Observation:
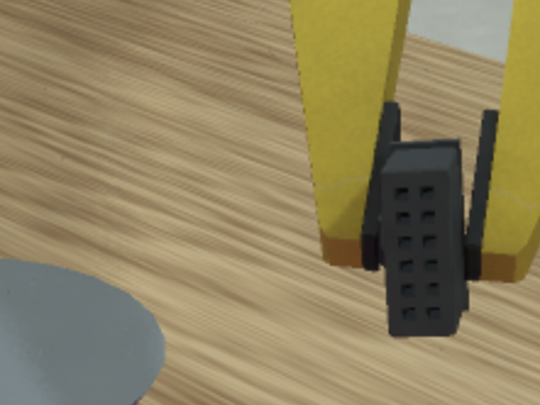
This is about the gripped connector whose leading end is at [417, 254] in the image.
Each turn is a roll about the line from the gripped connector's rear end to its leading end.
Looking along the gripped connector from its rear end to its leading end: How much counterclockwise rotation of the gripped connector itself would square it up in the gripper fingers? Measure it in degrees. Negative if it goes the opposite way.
8
